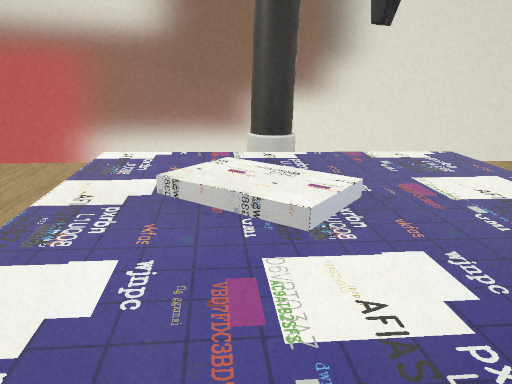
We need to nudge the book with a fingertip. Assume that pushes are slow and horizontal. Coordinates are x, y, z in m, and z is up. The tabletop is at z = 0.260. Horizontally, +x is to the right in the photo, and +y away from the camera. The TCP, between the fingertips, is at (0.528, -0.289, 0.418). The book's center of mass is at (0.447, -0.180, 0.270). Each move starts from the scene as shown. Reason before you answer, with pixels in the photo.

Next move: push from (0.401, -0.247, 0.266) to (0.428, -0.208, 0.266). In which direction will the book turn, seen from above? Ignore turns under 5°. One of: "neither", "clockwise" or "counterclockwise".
Center of mass: (259, 185)
Path: (208, 209) to (239, 197)
The line of the push goes through the center of mass.
That leaves almost no lever to turn it.
Answer: neither

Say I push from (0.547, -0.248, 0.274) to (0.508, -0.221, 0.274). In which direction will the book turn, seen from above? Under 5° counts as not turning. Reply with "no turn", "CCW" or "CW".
Center of mass: (259, 185)
Path: (371, 203) to (322, 194)
The line of the push goes through the center of mass.
That leaves almost no lever to turn it.
Answer: no turn
